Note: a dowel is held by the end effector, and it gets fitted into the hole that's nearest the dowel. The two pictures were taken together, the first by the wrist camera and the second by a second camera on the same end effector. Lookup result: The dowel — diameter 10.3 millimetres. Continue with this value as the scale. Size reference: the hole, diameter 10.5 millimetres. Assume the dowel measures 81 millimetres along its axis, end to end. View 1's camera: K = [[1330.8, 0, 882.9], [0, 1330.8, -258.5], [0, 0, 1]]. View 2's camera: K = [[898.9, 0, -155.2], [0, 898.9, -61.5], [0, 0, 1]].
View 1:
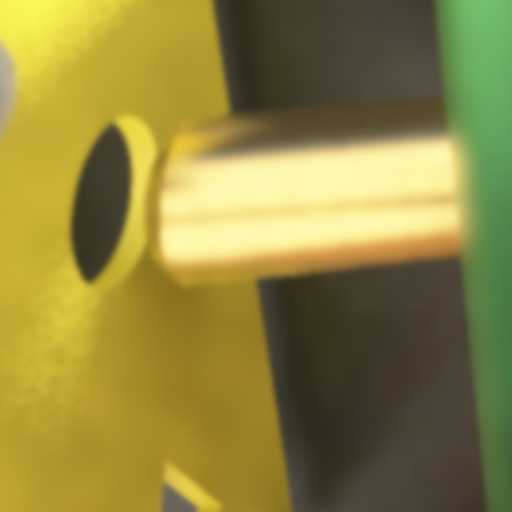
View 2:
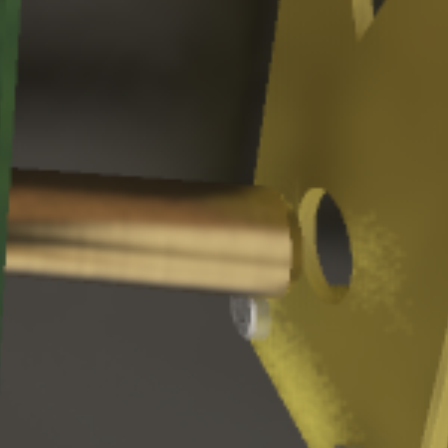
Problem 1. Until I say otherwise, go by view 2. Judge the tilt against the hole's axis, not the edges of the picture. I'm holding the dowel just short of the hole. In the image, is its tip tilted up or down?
Down

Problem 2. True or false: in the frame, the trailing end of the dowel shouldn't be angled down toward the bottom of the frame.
False

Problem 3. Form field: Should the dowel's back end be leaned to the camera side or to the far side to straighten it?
The back end should be leaned 6° to the camera side.

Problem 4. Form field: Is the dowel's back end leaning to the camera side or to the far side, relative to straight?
The back end leans 6° to the far side.
